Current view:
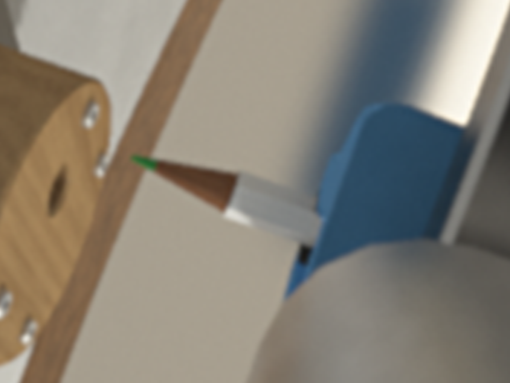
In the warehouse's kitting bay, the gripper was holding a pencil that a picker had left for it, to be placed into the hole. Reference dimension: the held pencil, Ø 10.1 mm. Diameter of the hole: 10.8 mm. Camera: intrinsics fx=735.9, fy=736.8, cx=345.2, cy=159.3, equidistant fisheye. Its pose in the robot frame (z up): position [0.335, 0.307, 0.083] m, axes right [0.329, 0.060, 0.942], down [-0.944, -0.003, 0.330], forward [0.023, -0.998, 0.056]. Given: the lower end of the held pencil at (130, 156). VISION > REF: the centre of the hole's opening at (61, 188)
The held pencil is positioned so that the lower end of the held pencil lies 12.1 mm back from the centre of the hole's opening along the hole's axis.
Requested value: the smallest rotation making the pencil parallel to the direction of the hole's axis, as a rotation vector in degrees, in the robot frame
[-11, 1, 0]
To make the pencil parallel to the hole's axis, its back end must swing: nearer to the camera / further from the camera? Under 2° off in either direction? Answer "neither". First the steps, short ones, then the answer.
If it were straight, the pencil would be seen about 77° from end-on
It's seen about 89° from end-on
Its back end leans 89 - 77 = 12° further from the camera, so its leading end points nearer to the camera
Answer: Nearer
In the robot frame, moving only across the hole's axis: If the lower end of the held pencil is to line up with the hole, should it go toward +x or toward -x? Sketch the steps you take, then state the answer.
Move toward the bottom of the picture ≈ 10.9 mm, along [-0.99, 0.11, 0.00]
Move further from the camera ≈ 1.2 mm, along [-0.11, -0.99, 0.00]
x: 10.9 × -0.99 + 1.2 × -0.11 = -10.9 mm
Answer: -x
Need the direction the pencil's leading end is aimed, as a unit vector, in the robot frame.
[0.02, 0.20, -0.98]
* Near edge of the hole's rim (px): (53, 186)
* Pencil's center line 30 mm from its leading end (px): (268, 206)
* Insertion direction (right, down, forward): [-0.94, -0.33, -0.06]
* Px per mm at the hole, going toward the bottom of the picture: 4.9
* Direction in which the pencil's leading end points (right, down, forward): [-0.91, -0.34, -0.25]
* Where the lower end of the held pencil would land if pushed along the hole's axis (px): (77, 137)
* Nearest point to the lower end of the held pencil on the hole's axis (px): (114, 208)
